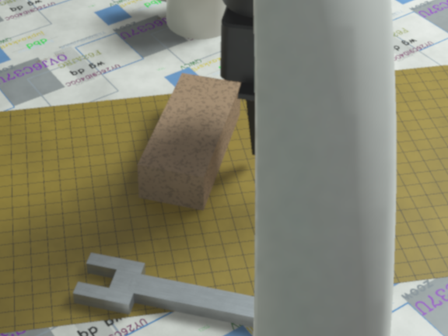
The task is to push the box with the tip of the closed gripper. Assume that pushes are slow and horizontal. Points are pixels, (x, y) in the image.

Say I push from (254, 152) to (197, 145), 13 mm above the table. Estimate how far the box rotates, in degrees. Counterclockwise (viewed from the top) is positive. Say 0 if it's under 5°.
0

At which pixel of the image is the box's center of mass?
(192, 137)

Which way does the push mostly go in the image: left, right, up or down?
left
